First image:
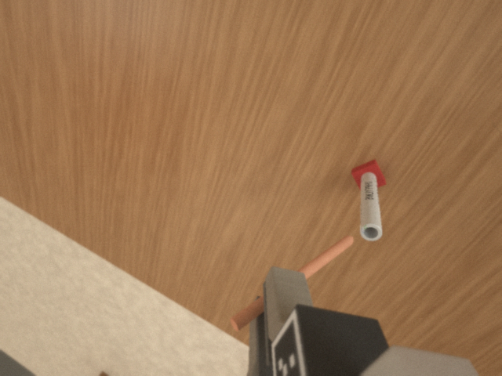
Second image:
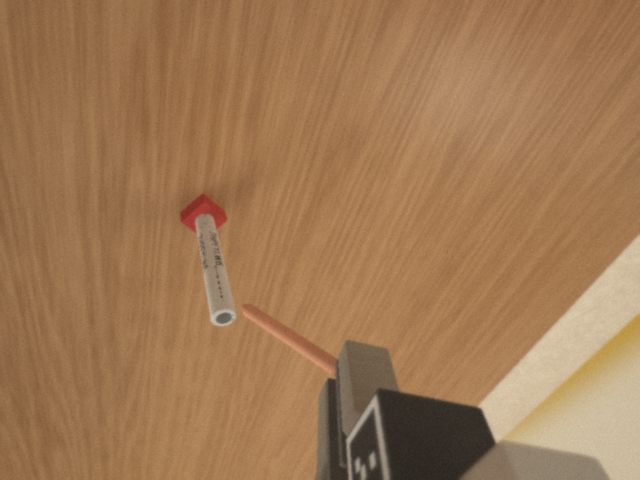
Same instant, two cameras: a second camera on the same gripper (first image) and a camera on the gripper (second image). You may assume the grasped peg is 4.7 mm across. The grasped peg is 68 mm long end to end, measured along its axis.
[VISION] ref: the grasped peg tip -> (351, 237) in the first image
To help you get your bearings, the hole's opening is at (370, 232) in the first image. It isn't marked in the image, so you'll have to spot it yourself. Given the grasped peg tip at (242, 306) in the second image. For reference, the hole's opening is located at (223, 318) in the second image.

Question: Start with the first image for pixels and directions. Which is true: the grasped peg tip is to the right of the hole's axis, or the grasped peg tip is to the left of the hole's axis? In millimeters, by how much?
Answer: left, 8 mm

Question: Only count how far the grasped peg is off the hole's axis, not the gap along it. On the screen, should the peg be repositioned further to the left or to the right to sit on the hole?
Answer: It should be repositioned further to the right.

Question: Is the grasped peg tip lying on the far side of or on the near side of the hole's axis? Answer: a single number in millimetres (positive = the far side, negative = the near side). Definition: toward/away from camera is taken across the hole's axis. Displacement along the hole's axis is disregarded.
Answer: 3

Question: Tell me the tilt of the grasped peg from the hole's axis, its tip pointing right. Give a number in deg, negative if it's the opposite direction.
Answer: 31

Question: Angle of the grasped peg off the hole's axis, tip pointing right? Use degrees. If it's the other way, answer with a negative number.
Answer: 31
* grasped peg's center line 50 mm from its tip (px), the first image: (273, 295)
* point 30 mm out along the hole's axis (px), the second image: (238, 391)
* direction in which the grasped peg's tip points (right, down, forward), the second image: [-0.78, -0.33, 0.53]
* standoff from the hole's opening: 1 mm
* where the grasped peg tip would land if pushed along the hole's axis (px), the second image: (242, 305)
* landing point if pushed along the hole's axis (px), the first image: (351, 237)

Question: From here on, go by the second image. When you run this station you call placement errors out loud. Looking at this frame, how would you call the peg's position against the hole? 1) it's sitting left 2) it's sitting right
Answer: 2

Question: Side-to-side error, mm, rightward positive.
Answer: 8 mm
